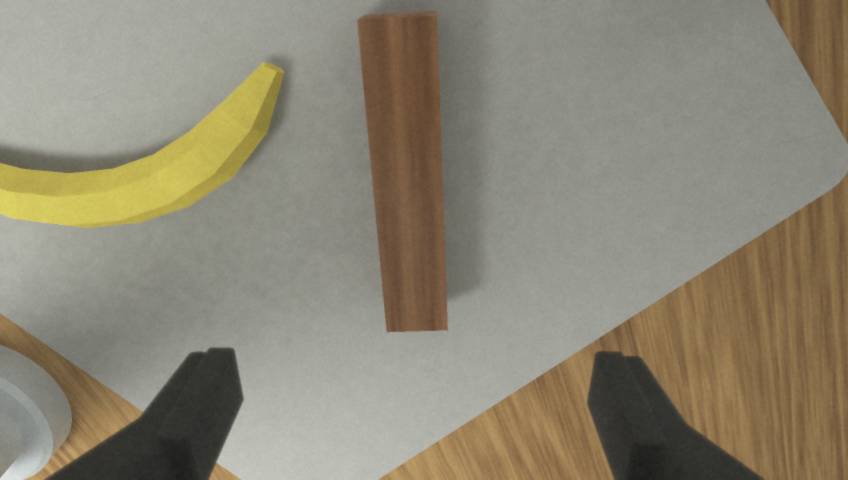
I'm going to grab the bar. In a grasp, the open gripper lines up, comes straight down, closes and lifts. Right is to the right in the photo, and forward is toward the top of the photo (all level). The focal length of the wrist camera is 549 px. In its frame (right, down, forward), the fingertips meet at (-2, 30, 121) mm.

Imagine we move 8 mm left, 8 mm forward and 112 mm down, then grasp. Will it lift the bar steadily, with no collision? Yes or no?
No

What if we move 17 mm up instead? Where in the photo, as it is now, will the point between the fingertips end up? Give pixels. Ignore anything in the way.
(411, 434)

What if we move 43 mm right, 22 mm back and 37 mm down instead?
(563, 354)

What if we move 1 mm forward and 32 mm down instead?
(418, 293)

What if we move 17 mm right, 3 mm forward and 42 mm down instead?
(479, 269)
